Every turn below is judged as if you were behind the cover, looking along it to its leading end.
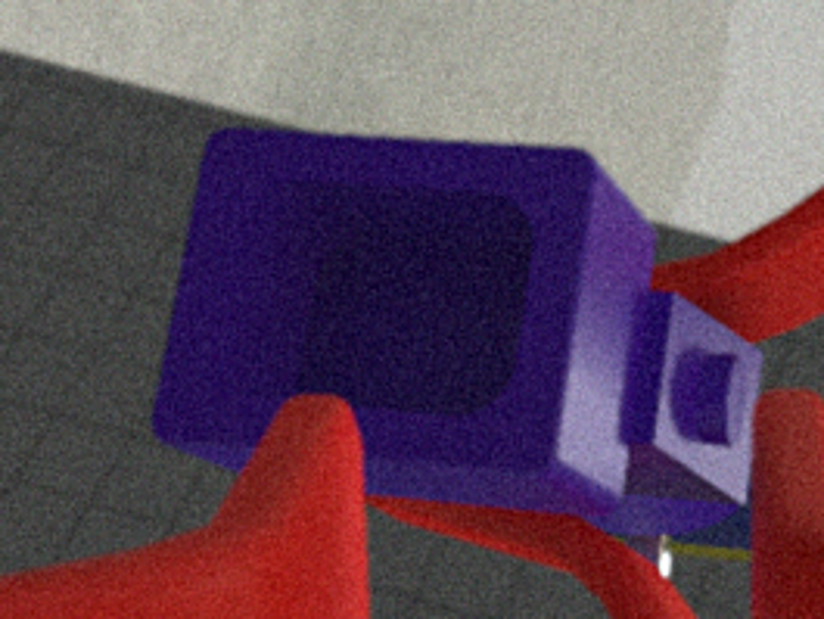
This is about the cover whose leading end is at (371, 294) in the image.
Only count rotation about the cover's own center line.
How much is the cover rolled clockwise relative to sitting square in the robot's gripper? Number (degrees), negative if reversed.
10
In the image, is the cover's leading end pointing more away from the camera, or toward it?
toward
